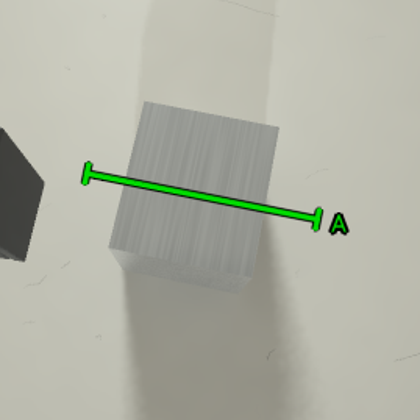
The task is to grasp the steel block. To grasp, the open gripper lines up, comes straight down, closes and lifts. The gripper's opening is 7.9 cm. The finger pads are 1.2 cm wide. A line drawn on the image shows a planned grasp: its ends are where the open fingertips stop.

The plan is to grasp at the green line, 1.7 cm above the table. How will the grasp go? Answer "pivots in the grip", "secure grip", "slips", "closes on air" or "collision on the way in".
secure grip
